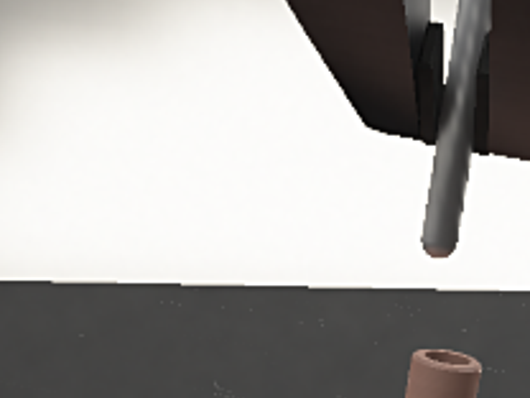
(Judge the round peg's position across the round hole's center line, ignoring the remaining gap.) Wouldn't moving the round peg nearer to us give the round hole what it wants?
Yes

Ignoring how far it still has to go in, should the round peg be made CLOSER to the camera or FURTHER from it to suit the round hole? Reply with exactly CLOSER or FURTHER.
CLOSER

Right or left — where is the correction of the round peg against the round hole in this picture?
Right
